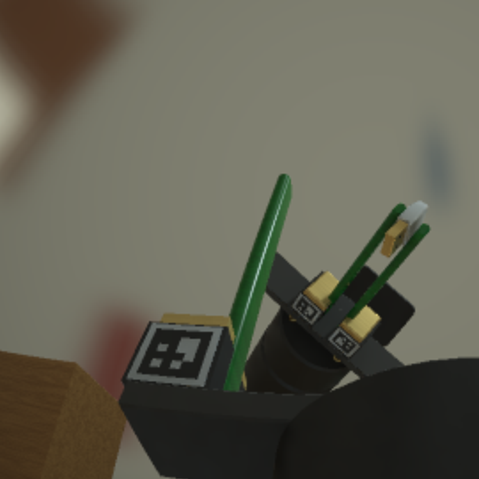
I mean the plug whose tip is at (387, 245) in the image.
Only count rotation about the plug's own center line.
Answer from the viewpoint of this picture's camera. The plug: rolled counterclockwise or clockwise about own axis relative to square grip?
counterclockwise
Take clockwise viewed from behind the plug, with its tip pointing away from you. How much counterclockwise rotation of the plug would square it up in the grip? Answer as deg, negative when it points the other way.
+16
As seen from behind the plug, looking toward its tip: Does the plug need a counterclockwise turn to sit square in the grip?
yes
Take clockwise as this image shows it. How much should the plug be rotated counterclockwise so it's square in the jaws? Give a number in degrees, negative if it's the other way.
-16
